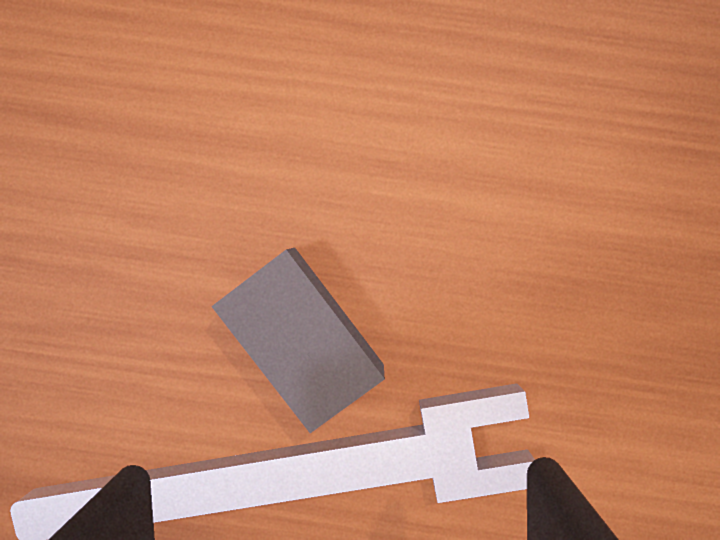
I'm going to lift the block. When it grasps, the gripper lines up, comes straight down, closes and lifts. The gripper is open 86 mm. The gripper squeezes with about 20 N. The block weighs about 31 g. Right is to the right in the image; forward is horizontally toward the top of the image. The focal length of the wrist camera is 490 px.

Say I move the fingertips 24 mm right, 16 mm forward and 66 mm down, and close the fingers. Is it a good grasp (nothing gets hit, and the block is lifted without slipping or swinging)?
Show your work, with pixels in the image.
Open fingertips: (297, 367) and (536, 361)
Their height above the table: 10 mm
Way in: a finger hits the block at (283, 343).
Answer: No.

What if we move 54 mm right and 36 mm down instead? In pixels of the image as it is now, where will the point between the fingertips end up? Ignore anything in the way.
(525, 444)

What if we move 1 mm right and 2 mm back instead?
(341, 518)
